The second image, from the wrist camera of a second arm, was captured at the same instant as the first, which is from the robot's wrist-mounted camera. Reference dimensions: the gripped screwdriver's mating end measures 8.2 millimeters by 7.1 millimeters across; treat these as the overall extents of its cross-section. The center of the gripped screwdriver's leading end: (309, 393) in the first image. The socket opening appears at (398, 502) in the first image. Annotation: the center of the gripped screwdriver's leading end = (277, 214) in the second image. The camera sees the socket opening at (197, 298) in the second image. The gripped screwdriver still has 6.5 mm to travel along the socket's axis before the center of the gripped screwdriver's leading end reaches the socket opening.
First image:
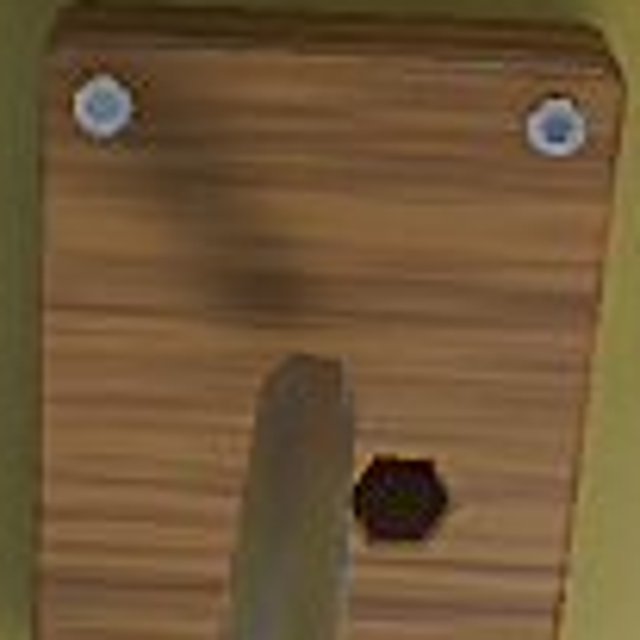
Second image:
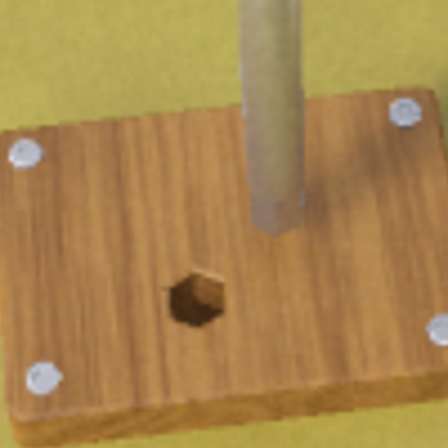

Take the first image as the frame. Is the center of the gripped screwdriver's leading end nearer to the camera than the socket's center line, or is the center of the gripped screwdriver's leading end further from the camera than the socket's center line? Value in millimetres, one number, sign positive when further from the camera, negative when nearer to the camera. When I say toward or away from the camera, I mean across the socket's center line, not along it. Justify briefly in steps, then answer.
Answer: The first image: tip at (309, 393), socket at (398, 502)
The second image: tip at (277, 214), socket at (197, 298)
Let g be the gap along the axis, d the offset away from the first image's camera, and s the offset to the right in the first image
s ≈ -6.9 mm
In the first image it looks -9.6 mm out along the axis: 0.43 g + 0.9 d + 0.04 s = -9.6
In the second image it looks 11.1 mm out along the axis: 0.44 g - 0.16 d - 0.88 s = 11.1
Solving: g = 6.5 mm, d = -13.5 mm
So: -13.5
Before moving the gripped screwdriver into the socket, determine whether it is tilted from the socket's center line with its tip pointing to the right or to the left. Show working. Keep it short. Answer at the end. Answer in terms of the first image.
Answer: Tip at (309, 393)
30 mm back along its center line: (288, 562)
If it were straight, that would be at (312, 558)
The difference has a component of 24.2 px to the left
At about 14.19 px/mm, that's 24.2 / 14.19 = 1.7 mm
Its rear end leans asin(1.7 / 30) = 3° that way, so its tip points to the right
So: right
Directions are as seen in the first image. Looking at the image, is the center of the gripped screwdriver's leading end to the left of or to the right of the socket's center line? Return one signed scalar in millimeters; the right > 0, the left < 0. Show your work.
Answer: Tip at (309, 393), socket at (398, 502)
Gap along the axis ≈ 6.5 mm
Pushed straight in, it lands at (309, 363)
Its miss has a component of 80.7 px to the left
Scale that way ≈ 11.74 px/mm
Offset = 80.7 / 11.74 = 6.9 mm
So: -6.9
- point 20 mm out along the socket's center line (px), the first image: (408, 611)
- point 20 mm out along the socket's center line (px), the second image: (193, 232)
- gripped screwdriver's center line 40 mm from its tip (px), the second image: (271, 51)
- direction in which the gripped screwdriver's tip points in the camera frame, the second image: [-0.01, 0.58, 0.81]
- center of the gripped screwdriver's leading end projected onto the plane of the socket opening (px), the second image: (277, 235)
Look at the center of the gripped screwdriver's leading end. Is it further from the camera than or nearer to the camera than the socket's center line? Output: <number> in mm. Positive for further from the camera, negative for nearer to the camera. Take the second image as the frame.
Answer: +9.6
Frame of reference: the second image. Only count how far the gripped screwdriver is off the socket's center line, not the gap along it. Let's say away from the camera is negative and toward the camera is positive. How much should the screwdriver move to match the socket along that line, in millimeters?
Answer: +9.6 mm
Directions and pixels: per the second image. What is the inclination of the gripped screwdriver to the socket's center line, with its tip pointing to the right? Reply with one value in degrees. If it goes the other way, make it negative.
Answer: +1
